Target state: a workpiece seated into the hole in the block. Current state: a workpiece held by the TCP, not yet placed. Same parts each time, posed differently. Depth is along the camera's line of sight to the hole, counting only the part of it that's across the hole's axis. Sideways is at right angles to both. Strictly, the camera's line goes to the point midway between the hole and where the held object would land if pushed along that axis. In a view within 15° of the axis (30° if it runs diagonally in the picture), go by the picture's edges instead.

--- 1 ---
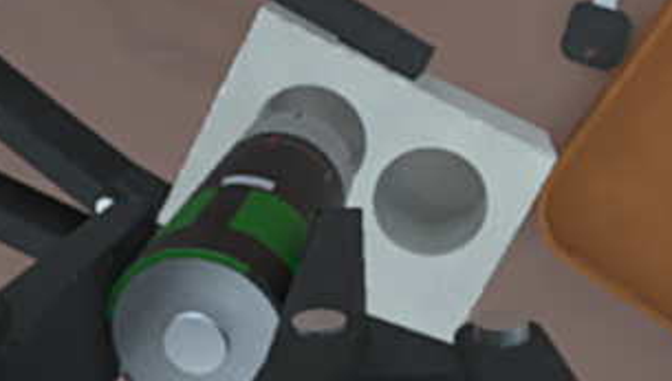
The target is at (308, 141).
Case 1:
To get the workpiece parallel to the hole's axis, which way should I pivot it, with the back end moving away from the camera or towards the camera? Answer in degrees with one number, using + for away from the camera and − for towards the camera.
0
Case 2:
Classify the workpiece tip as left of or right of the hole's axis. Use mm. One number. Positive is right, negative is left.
0.0
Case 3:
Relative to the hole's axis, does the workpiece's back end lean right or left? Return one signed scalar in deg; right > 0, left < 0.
0
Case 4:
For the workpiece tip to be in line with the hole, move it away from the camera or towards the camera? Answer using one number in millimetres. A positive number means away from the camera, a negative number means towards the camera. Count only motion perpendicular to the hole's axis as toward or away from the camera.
0.0

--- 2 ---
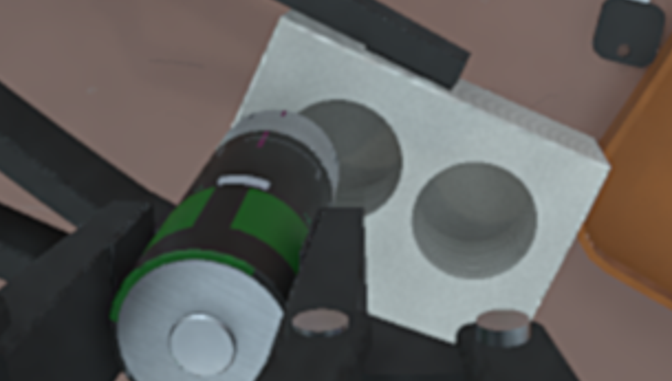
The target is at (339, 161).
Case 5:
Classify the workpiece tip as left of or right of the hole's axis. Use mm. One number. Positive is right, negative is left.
-8.8
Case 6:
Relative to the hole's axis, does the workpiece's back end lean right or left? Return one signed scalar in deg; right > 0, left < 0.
3
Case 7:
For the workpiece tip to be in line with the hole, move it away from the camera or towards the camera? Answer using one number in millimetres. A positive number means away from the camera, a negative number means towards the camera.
-5.0

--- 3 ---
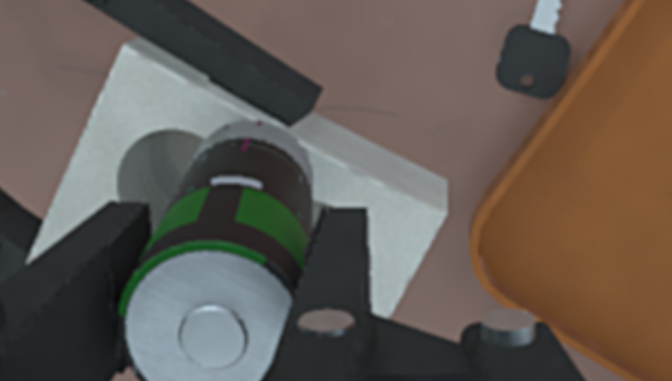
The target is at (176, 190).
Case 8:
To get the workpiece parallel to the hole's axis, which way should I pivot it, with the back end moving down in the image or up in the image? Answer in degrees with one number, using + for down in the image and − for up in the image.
2
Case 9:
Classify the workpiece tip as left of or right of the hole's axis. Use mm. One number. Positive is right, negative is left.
14.0
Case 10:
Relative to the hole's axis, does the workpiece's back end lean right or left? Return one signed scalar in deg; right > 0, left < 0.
7
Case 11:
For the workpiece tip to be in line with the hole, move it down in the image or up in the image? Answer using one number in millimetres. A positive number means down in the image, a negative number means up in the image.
3.0

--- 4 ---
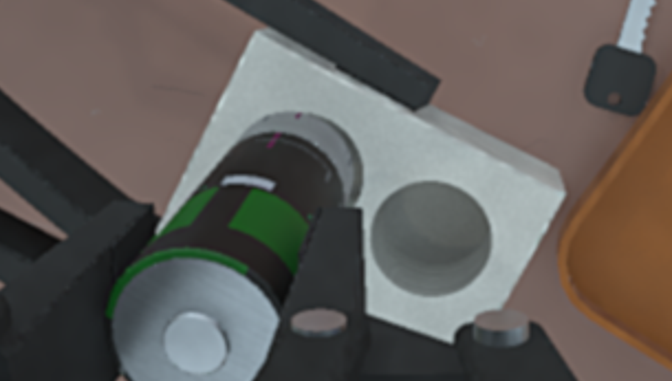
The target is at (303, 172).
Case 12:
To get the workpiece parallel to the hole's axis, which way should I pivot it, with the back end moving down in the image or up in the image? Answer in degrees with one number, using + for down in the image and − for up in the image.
-4
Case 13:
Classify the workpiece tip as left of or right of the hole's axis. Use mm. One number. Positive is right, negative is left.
0.1
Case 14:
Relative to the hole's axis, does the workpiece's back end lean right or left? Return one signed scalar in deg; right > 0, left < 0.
2
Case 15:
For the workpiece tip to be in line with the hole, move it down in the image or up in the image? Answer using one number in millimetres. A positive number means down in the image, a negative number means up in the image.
2.6

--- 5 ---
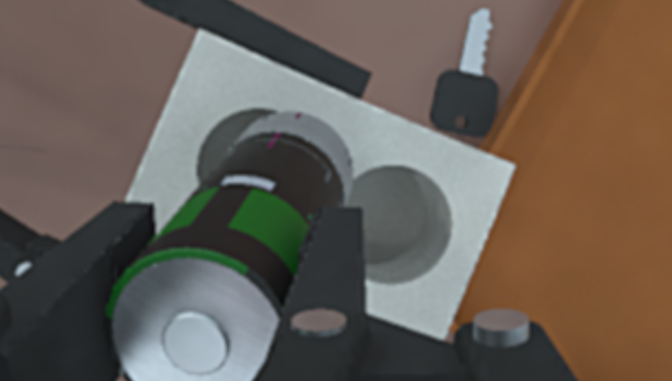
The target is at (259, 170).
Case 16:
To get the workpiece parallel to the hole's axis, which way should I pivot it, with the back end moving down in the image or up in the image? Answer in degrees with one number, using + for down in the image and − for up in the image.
-10
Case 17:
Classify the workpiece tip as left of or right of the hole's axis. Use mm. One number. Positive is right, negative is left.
5.2
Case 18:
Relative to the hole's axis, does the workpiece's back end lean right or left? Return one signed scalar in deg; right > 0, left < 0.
-14
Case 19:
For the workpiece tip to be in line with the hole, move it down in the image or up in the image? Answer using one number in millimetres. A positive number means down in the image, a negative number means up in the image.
0.6

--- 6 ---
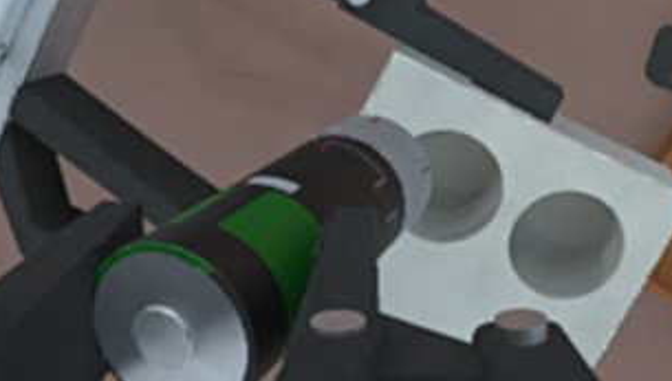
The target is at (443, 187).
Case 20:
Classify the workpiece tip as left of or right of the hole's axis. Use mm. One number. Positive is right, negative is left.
-12.8
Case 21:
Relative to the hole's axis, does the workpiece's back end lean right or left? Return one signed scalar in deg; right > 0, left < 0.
-14
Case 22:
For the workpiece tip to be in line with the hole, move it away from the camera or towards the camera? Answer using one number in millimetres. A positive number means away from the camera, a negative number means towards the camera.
5.4

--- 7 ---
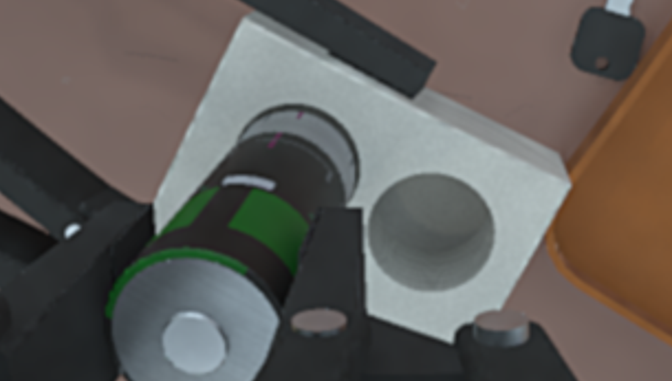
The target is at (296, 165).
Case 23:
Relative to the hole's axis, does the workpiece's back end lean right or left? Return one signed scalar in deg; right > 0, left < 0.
0
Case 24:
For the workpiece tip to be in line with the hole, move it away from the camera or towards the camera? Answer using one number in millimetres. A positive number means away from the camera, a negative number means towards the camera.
-0.5

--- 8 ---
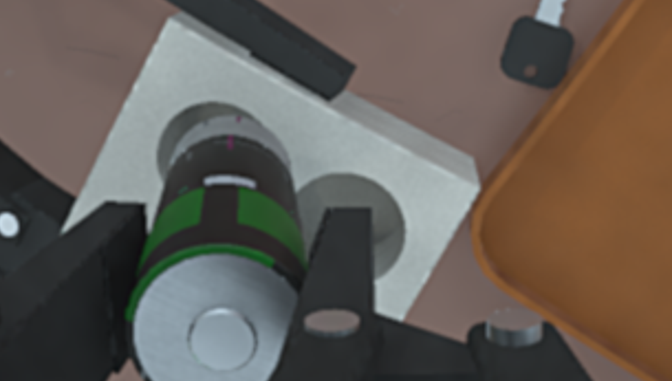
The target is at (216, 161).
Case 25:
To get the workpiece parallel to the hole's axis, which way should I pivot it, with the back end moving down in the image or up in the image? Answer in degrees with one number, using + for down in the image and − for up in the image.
1
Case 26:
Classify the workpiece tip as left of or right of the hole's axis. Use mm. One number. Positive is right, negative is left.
4.0
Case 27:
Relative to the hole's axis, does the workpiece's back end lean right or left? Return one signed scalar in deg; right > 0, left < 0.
9
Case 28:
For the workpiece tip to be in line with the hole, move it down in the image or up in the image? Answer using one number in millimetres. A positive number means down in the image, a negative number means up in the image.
-0.2
